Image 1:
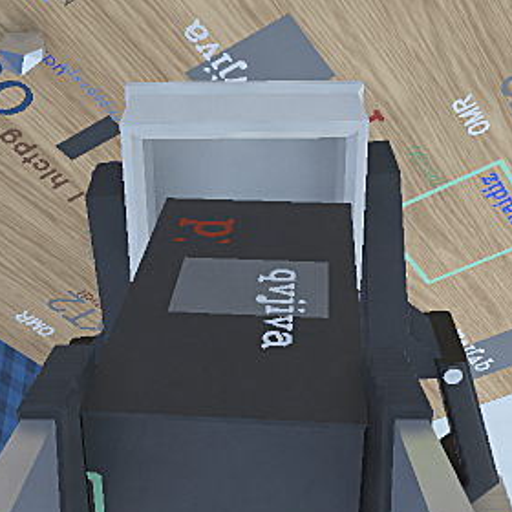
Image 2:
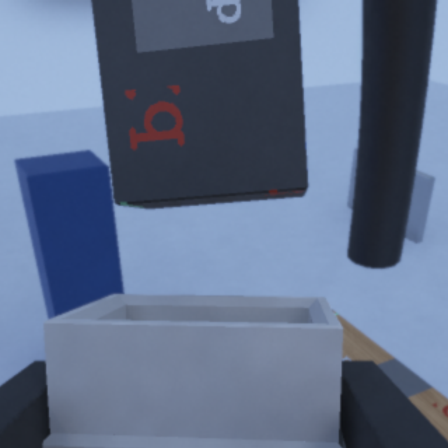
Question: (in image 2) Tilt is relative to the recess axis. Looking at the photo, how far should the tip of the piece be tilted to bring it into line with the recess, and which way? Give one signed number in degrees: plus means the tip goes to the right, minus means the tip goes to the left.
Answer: -5°

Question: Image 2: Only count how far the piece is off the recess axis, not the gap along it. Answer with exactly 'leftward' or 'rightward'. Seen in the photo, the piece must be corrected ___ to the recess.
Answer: leftward
